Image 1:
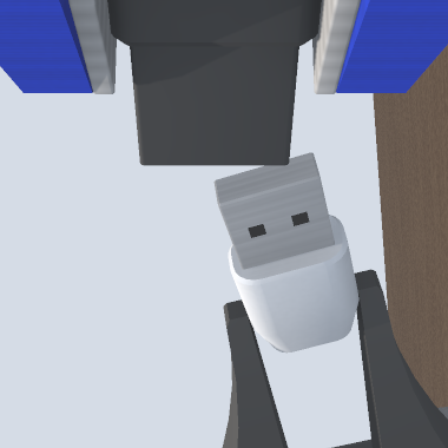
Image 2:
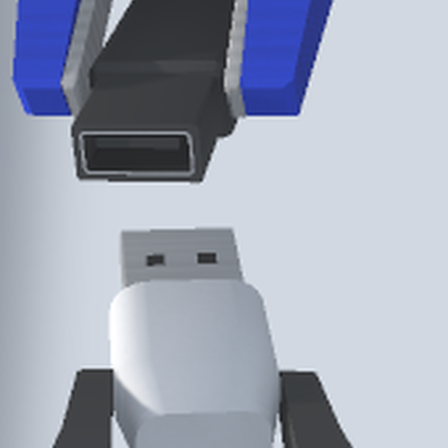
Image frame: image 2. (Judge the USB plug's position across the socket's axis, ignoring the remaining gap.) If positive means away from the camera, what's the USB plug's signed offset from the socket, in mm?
+3.0 mm
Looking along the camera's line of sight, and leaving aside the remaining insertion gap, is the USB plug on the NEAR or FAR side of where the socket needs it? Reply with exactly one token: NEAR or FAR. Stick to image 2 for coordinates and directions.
FAR
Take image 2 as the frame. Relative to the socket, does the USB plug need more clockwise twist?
No.
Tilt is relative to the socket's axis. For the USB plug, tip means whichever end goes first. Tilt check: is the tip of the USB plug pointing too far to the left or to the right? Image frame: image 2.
left
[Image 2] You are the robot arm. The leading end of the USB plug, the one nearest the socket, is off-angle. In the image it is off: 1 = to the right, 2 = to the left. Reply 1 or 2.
2
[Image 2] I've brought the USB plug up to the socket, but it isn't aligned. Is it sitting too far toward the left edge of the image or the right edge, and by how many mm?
The right edge, 7.9 mm
